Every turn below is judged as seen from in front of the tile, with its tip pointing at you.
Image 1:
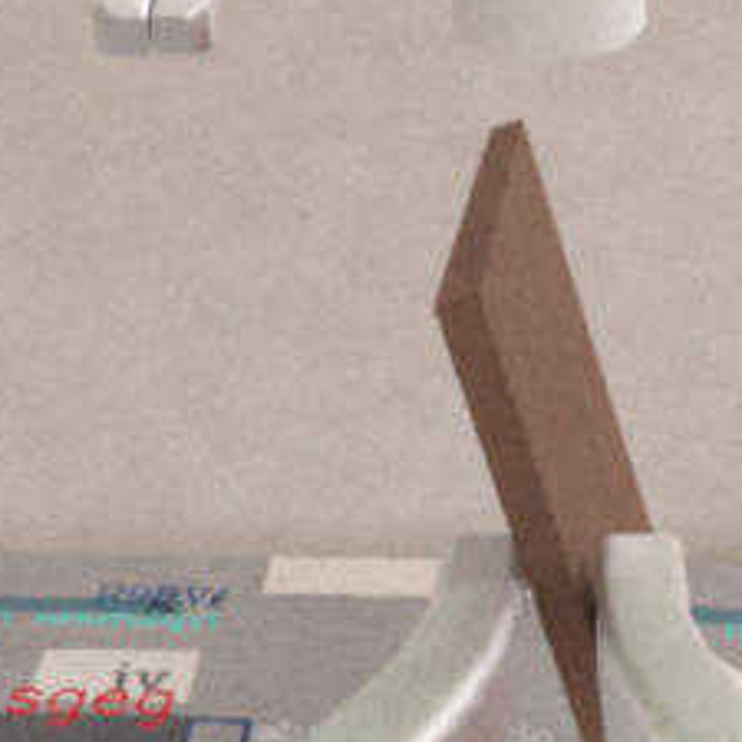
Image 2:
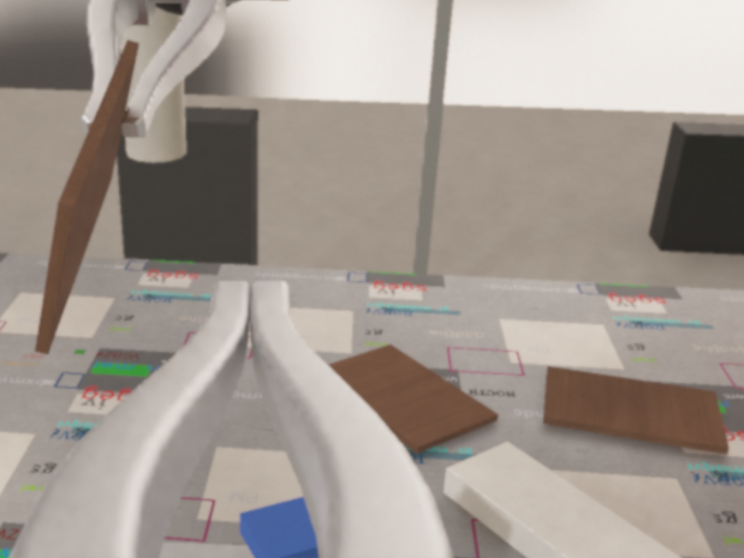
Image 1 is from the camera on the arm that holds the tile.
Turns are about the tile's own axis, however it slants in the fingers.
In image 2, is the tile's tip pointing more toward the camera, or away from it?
Toward
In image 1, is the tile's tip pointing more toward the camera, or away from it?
Away
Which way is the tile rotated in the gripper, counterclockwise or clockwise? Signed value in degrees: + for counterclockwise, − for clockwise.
-16.9
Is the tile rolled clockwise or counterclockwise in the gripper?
Clockwise
